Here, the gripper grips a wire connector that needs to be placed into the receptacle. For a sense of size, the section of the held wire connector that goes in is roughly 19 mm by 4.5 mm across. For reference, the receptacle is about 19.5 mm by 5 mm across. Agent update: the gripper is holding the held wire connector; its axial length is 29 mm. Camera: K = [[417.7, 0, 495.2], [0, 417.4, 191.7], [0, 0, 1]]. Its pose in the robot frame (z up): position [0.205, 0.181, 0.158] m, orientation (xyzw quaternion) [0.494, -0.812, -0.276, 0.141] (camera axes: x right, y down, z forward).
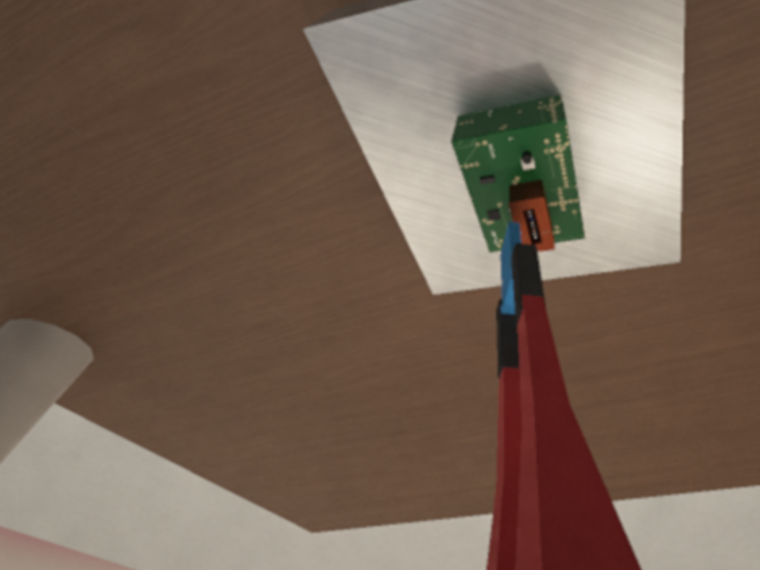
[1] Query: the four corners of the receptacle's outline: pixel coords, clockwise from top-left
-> (522, 210), (534, 208), (542, 243), (531, 245)

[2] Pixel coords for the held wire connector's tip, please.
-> (509, 239)

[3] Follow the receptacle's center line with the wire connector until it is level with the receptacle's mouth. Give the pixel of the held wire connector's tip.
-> (509, 230)

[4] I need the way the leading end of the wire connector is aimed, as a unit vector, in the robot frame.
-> [0.02, 0.07, -1.00]

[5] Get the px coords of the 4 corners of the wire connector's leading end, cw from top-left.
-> (508, 221), (519, 222), (510, 256), (499, 255)

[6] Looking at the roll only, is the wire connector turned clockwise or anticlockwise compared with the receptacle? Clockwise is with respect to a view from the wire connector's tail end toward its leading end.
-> clockwise

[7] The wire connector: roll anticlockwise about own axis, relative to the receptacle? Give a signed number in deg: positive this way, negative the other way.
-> -24

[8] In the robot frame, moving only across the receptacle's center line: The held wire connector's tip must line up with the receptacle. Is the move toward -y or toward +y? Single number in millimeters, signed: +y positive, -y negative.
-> -9.5

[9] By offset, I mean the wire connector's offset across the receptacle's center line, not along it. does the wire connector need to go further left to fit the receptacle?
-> no

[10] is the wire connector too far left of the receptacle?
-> yes

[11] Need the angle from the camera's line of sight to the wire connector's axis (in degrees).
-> 42°

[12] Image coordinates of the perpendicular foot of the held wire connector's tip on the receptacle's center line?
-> (533, 236)

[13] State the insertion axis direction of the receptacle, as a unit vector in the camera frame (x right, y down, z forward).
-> [0.04, -0.59, 0.81]

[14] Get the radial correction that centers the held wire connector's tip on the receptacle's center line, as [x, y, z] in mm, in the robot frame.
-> [-2.5, -9.5, 0.0]

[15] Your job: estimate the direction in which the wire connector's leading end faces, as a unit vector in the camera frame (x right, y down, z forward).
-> [-0.02, -0.57, 0.82]

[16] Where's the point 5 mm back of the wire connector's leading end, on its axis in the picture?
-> (510, 247)

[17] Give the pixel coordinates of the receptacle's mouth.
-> (532, 227)

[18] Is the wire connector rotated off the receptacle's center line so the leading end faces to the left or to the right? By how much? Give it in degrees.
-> left, 4°

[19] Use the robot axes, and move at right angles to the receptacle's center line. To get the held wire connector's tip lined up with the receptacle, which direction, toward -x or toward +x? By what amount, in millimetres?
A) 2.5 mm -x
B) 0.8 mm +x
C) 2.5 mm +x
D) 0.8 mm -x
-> A
